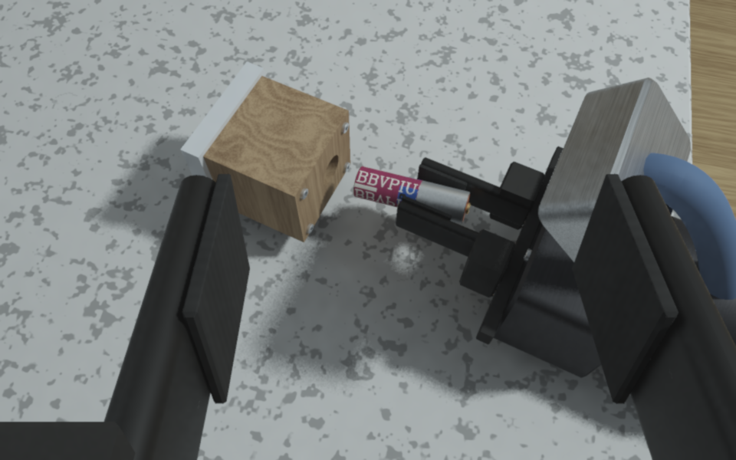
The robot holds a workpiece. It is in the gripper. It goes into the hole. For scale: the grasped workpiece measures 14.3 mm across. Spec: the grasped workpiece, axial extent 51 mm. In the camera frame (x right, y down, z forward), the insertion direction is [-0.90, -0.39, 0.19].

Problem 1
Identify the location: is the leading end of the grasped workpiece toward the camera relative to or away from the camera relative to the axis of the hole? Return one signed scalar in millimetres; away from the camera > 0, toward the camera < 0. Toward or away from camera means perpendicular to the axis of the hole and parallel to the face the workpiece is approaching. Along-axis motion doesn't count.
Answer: 0.9
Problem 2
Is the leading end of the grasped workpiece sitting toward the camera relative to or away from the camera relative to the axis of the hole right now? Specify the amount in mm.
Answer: Away, 0.9 mm
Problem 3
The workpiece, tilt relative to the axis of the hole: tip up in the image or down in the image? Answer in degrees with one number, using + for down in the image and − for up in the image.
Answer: 9
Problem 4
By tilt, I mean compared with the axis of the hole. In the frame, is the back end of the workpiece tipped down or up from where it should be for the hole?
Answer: up
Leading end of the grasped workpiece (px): [357, 181]
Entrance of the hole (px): [331, 170]
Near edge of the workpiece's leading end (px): [354, 179]
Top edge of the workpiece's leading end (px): [361, 166]
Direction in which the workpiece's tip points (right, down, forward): [-0.95, -0.25, 0.18]
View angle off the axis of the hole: 74°
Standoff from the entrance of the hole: 13.4 mm
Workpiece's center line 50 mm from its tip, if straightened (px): [460, 224]
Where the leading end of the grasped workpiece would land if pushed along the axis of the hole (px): [331, 170]
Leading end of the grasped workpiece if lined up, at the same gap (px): [357, 181]
